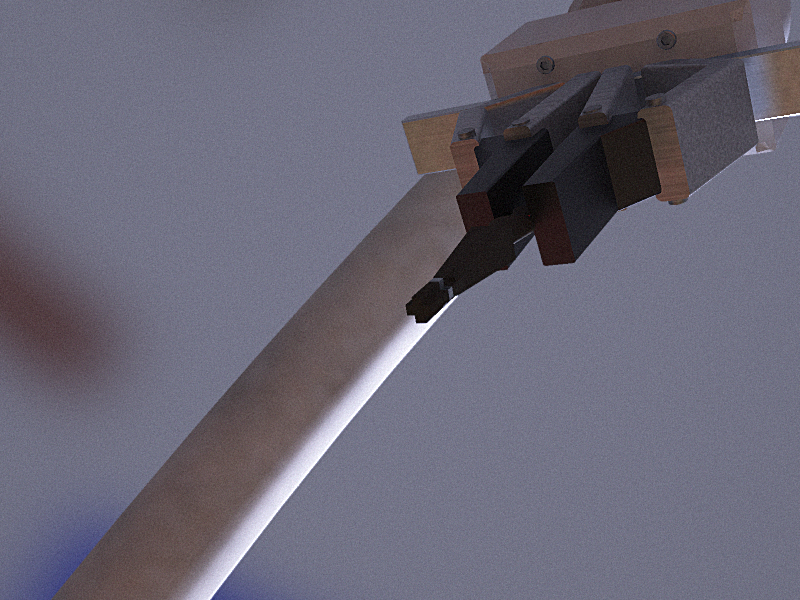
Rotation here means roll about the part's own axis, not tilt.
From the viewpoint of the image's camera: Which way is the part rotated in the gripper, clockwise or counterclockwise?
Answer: clockwise

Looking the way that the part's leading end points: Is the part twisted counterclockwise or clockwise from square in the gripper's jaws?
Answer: counterclockwise

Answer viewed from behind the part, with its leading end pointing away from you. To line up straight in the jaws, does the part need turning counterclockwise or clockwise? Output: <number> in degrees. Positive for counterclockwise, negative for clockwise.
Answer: -6.1
